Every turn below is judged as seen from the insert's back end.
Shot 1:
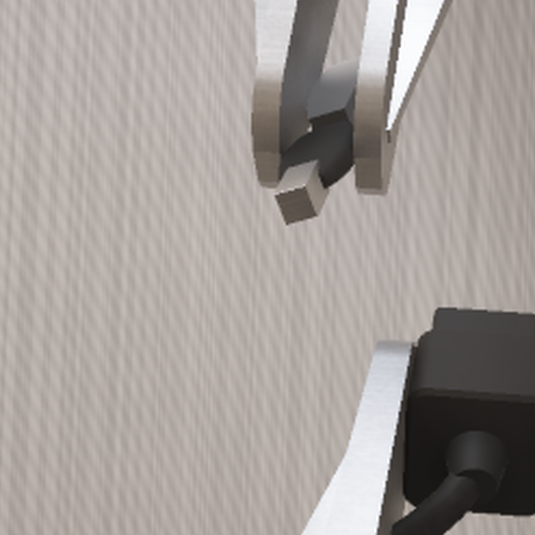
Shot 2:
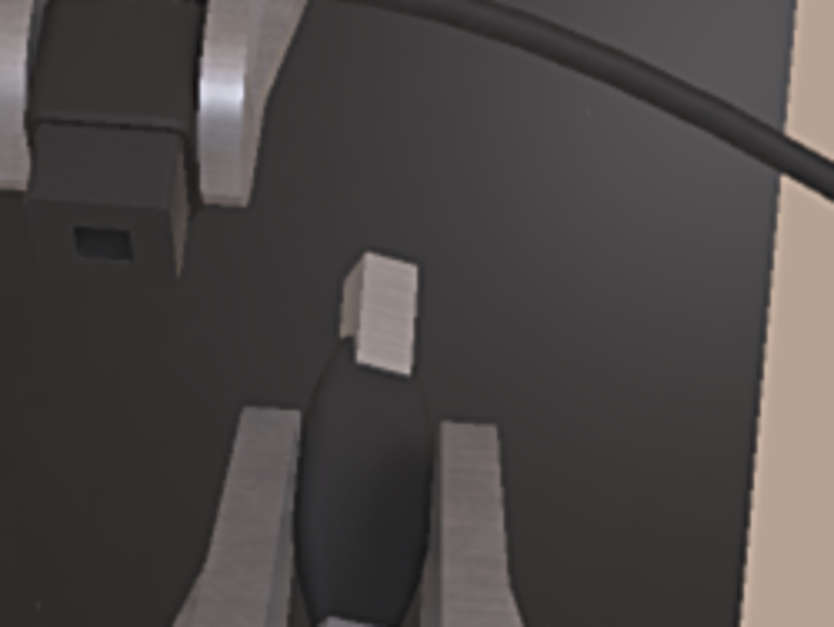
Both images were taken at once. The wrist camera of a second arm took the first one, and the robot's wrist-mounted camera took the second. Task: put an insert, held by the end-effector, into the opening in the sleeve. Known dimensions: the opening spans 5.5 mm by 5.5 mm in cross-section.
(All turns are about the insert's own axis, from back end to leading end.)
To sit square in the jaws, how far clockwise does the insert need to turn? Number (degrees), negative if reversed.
-20.3
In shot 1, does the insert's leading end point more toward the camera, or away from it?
toward
